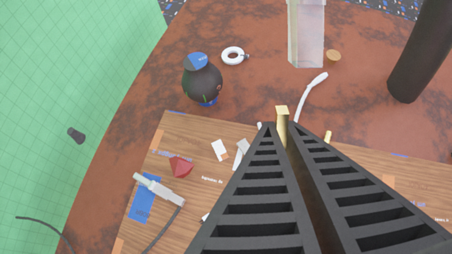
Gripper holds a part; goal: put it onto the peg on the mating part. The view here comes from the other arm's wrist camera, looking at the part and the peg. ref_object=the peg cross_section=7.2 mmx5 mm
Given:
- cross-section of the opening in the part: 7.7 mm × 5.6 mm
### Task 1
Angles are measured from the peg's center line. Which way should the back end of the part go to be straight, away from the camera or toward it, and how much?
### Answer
Toward the camera, 7 degrees.
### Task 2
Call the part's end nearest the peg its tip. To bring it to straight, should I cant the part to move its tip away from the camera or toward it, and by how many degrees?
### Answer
Tip away from the camera, 7°
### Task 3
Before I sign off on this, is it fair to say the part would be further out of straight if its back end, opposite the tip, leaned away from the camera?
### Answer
Yes
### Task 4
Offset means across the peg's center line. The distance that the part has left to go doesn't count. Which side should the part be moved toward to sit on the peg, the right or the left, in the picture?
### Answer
left
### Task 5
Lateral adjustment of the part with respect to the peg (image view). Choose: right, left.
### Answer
Left
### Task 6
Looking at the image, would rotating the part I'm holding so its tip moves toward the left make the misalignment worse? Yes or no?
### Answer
No
